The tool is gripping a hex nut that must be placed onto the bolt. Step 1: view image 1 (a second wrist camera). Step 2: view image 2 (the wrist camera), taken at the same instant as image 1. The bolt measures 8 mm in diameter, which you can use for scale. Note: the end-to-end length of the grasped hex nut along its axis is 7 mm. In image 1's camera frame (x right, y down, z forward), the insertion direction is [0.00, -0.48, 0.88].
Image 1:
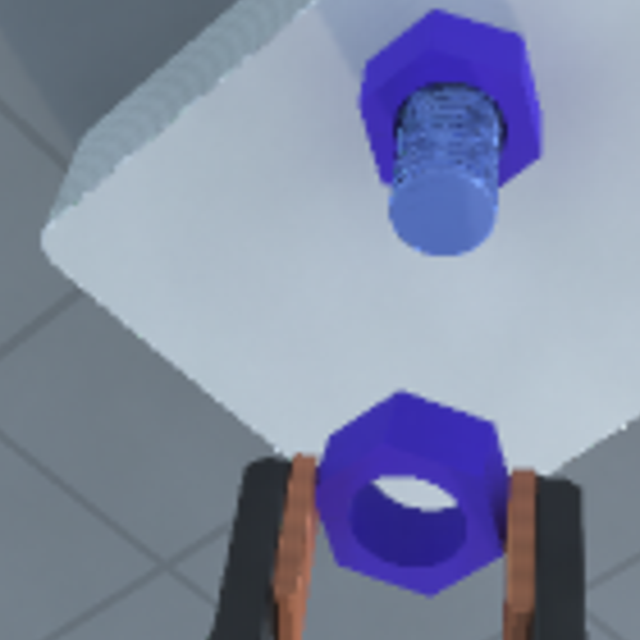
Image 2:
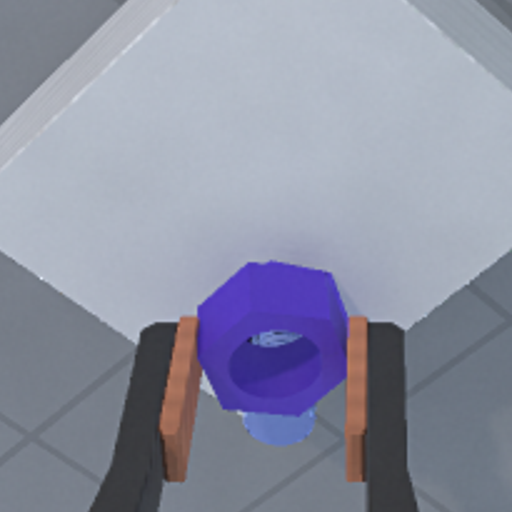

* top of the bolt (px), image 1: [442, 215]
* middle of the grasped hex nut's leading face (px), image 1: [422, 465]
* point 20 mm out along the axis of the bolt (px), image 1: [426, 394]
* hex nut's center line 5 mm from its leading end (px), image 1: [411, 507]
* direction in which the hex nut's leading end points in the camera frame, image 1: [0.11, -0.43, 0.90]
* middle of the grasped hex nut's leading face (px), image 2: [272, 313]
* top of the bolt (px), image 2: [278, 421]
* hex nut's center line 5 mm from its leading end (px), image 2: [274, 351]
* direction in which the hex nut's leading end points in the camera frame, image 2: [-0.11, -0.51, 0.85]
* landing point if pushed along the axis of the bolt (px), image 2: [275, 279]
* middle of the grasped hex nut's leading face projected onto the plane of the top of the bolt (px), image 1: [426, 422]

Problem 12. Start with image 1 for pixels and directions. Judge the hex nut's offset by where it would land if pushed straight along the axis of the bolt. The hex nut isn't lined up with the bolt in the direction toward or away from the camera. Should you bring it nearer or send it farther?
Nearer

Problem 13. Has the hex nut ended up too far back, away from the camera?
Yes

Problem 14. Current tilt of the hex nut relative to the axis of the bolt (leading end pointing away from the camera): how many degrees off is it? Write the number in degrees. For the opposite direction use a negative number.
2

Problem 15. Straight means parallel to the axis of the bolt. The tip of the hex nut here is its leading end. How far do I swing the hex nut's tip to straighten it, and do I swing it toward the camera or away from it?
2°, toward the camera

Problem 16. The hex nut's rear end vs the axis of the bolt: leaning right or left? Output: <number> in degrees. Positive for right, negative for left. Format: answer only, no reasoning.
-7

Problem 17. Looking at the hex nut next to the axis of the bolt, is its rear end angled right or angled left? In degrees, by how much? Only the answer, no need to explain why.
7 degrees left

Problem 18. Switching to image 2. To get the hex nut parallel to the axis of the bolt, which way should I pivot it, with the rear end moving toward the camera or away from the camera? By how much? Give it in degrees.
2 degrees toward
